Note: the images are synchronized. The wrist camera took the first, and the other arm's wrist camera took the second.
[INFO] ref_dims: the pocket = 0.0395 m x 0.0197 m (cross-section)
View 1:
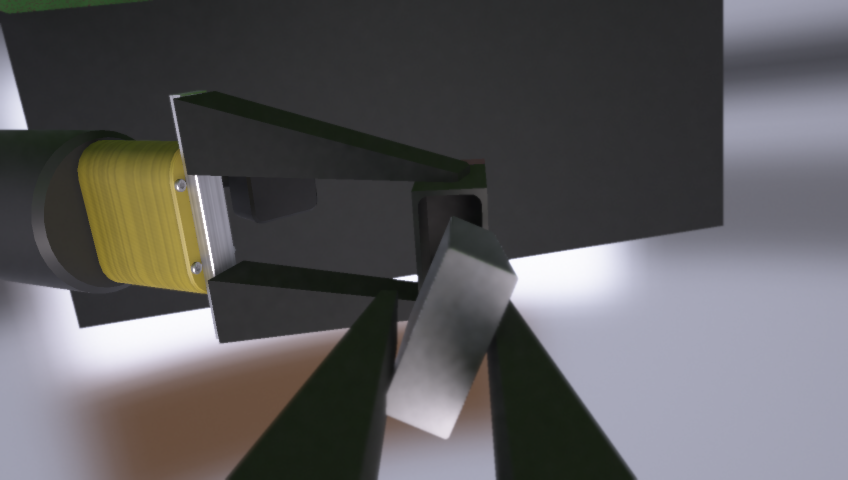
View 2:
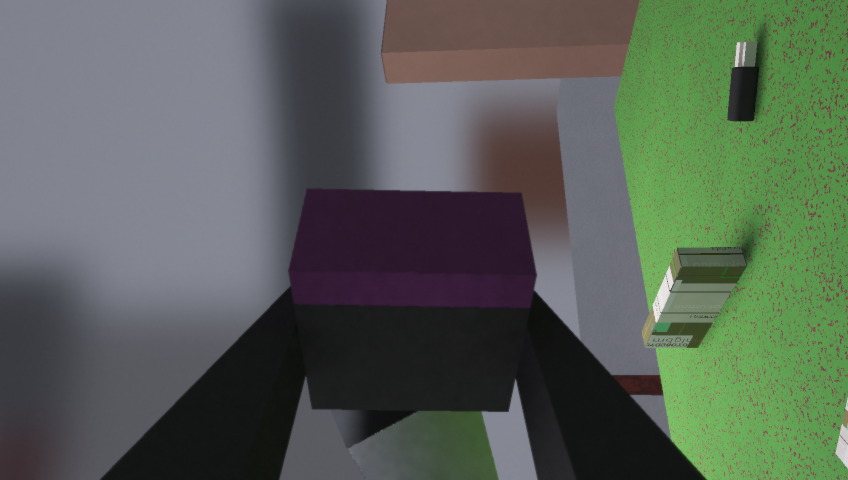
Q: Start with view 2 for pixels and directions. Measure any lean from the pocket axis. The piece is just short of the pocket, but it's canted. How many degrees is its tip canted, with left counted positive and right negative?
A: +12.6°
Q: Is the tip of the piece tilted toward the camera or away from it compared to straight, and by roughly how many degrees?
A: Toward the camera, 1.8°
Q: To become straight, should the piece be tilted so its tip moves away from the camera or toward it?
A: It should be tilted so its tip moves away from the camera.
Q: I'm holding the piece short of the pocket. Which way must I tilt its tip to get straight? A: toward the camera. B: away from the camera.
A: B
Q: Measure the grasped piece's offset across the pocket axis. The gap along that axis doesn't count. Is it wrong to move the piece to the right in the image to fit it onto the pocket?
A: No
